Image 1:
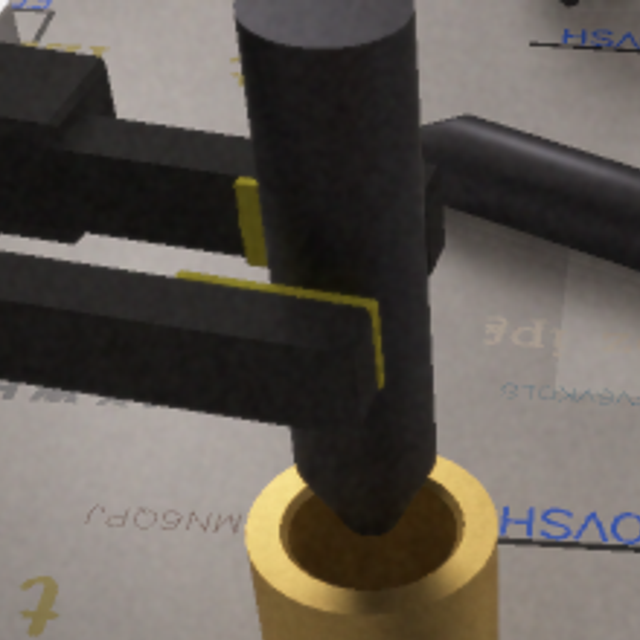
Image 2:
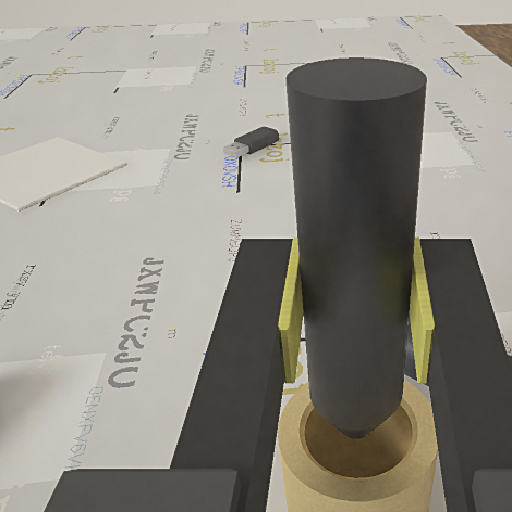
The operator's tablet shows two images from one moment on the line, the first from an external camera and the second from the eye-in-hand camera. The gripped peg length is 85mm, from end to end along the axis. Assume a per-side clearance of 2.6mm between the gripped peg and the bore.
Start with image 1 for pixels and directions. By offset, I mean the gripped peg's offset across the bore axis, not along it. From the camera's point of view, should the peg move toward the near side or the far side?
Toward the near side.
